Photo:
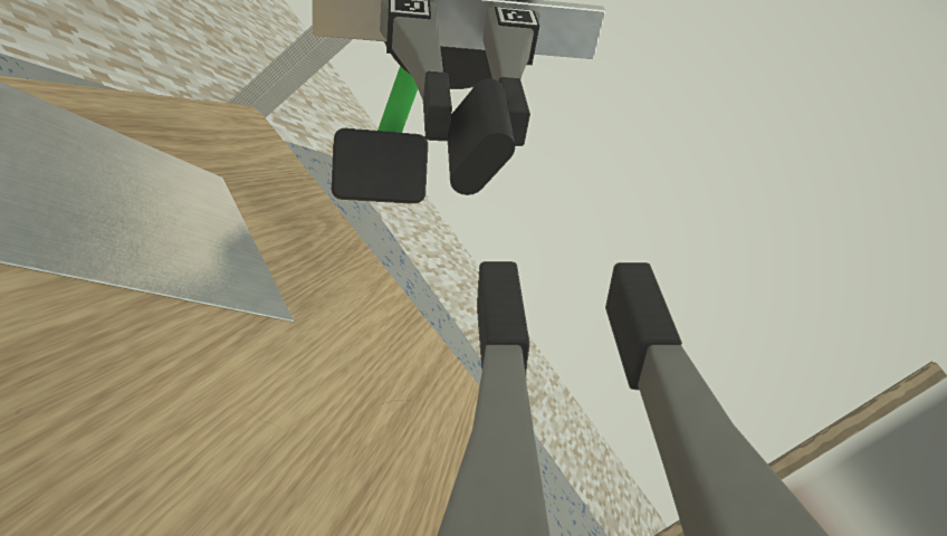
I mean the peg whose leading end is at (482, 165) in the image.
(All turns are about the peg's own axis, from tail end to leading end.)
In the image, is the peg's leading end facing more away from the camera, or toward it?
toward
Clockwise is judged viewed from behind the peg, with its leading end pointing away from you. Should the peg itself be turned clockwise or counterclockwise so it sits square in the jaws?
clockwise
